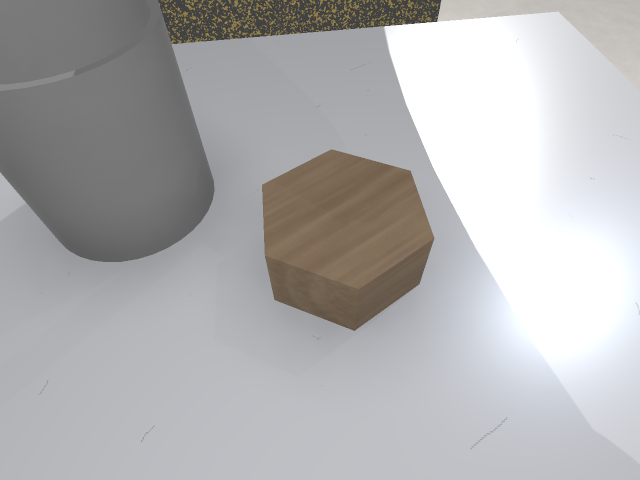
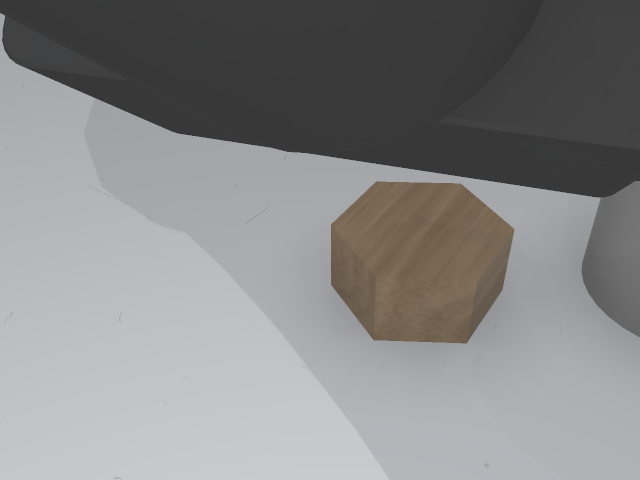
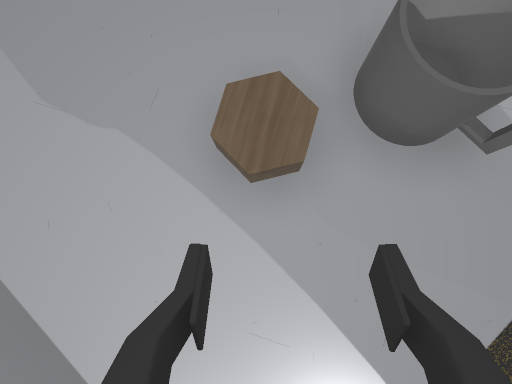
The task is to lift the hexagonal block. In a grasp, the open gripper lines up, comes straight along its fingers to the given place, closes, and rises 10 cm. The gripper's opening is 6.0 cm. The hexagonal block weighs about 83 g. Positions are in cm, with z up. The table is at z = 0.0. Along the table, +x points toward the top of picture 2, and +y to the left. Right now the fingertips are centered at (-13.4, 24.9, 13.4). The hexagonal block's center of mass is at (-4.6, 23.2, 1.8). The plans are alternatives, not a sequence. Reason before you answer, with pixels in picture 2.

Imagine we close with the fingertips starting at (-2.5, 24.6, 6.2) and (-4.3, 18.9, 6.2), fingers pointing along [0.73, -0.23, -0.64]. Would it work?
Open fingertips: (386, 146) and (530, 167)
Their height above the table: 6.2 cm
Way in: clear.
Between the pads: nothing. They close 2.6 cm to the side of it.
Answer: No

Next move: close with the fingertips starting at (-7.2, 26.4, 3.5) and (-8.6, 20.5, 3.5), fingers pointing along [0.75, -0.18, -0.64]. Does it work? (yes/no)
Open fingertips: (348, 267) and (502, 289)
Their height above the table: 3.5 cm
Way in: clear.
The fingers overlap it by 0.3 cm from their tips.
They only catch its edge, so the first finger pushes it aside.
Answer: no
